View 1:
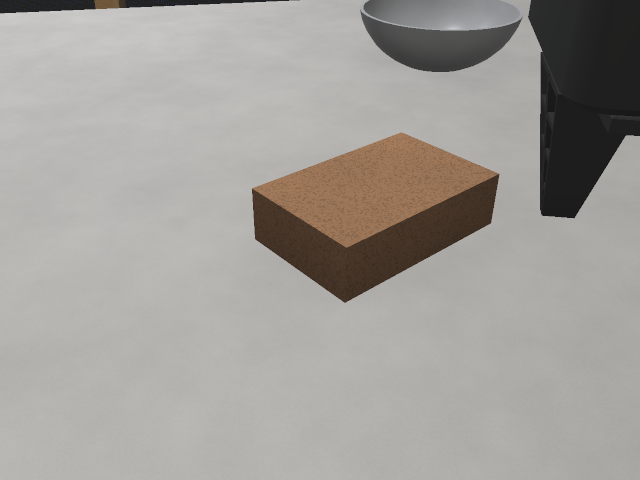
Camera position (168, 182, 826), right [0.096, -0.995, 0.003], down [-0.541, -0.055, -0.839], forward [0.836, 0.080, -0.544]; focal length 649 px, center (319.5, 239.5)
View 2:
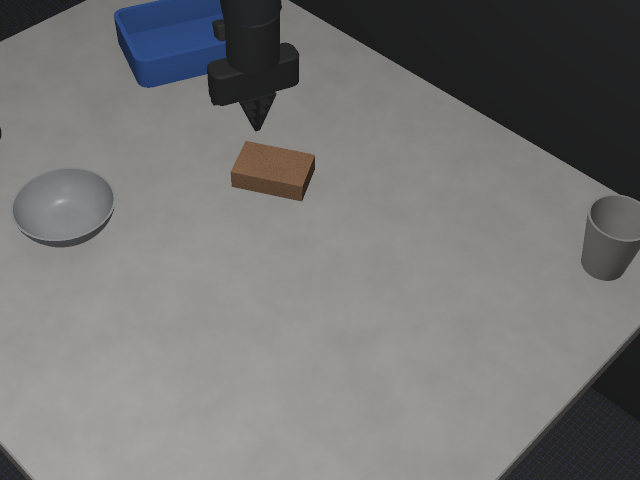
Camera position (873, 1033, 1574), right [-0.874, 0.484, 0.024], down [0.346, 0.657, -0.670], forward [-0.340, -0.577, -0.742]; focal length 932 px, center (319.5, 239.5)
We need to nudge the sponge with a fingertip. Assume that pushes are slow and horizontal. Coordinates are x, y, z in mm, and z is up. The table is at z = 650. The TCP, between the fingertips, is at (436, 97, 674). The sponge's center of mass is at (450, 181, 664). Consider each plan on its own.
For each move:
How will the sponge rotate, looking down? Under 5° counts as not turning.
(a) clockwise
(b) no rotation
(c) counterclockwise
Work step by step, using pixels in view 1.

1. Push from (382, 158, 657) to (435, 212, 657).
Center of mass: (376, 206)
Path: (427, 307) to (310, 232)
Looking along the push, its line passes 33 mm left of the center of mass.
Pushing on the left turns it clockwise.
Answer: a

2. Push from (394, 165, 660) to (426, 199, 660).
Center of mass: (376, 206)
Path: (410, 282) to (336, 238)
Looking along the push, its line passes 30 mm left of the center of mass.
Pushing on the left turns it clockwise.
Answer: a

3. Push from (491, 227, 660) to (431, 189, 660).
Center of mass: (376, 206)
Path: (295, 171) to (357, 233)
Looking along the push, its line passes 18 mm right of the center of mass.
Pushing on the right turns it counterclockwise.
Answer: c

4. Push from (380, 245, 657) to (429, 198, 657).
Center of mass: (376, 206)
Path: (218, 297) to (338, 240)
Looking along the push, its line passes 3 mm right of the center of mass.
That leaves almost no lever to turn it.
Answer: b

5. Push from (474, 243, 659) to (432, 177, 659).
Center of mass: (376, 206)
Path: (261, 188) to (383, 236)
Looking along the push, its line passes 13 mm right of the center of mass.
Pushing on the right turns it counterclockwise.
Answer: c

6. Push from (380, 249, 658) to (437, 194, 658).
Center of mass: (376, 206)
Path: (209, 294) to (347, 229)
The line of the push goes through the center of mass.
That leaves almost no lever to turn it.
Answer: b

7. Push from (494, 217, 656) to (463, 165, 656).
Center of mass: (376, 206)
Path: (314, 177) to (405, 208)
Looking along the push, its line passes 19 mm left of the center of mass.
Pushing on the left turns it clockwise.
Answer: a

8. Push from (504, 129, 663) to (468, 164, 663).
Center of mass: (376, 206)
Path: (470, 165) to (409, 192)
The line of the push goes through the center of mass.
That leaves almost no lever to turn it.
Answer: b
